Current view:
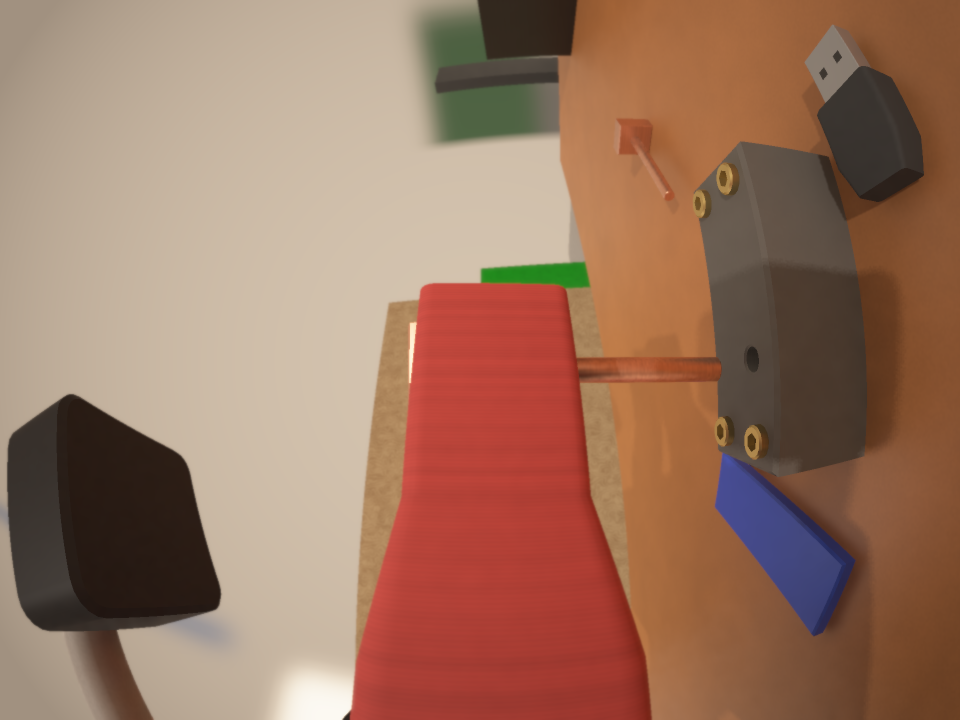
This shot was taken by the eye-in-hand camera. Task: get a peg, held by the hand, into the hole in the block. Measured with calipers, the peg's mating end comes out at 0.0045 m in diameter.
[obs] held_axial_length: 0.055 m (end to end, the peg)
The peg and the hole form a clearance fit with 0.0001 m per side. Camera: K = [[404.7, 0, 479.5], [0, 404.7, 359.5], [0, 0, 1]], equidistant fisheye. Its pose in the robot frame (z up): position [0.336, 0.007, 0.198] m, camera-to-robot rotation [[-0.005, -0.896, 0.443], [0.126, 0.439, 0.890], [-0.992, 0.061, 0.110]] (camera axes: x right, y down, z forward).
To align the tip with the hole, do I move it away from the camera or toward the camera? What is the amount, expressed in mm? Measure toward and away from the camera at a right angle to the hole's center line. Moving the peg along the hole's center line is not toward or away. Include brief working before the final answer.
Tip at (717,369), hole at (751,359)
Gap along the axis ≈ 6.1 mm
Pushed straight in, it lands at (744,367)
Its miss has a component of 7.1 px away from the camera
Scale that way ≈ 2.63 px/mm
Offset = 7.1 / 2.63 = 2.7 mm
Answer: 2.7 mm toward
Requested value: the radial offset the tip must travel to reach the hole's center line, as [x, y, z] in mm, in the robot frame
[0.1, -3.0, 0.0]
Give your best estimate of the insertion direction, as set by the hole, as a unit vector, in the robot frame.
[0.00, 0.00, -1.00]
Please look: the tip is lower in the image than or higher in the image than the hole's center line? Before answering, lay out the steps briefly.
Tip at (717,369), hole at (751,359)
Gap along the axis ≈ 6.1 mm
Pushed straight in, it lands at (744,367)
Its miss has a component of 6.9 px down in the image
Scale that way ≈ 5.42 px/mm
Offset = 6.9 / 5.42 = 1.3 mm
Answer: lower
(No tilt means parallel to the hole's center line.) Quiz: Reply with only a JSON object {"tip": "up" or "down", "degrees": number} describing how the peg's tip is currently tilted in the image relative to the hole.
{"tip": "down", "degrees": 3}
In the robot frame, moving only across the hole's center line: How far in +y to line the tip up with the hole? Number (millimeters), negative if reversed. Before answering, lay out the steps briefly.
Move down in the image ≈ -1.3 mm, along [-0.92, 0.40, 0.00]
Move away from the camera ≈ -2.7 mm, along [0.40, 0.92, 0.00]
y: -1.3 × 0.4 + -2.7 × 0.92 = -3.0 mm
Answer: -3.0
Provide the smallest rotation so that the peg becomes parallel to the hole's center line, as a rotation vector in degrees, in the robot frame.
[0, -4, 0]
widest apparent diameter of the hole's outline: 26 px
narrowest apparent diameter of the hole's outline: 13 px
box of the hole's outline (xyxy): [744, 346, 757, 372]
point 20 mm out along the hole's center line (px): (653,366)
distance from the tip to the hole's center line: 3.0 mm
